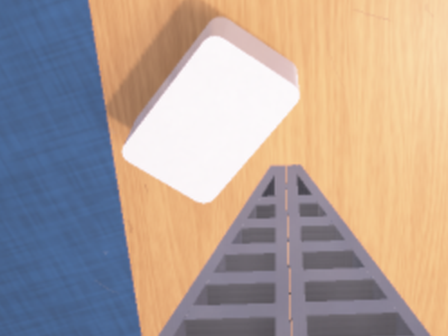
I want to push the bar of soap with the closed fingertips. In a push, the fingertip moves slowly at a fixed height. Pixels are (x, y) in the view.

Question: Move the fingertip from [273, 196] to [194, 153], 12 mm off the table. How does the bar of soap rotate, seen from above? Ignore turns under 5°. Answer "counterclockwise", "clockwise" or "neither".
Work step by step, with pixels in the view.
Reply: In the view, it goes mostly left.
The center of mass is at [212, 111].
The push's line passes below the center of mass.
Pushing left, below the center of mass, turns it clockwise.
Answer: clockwise
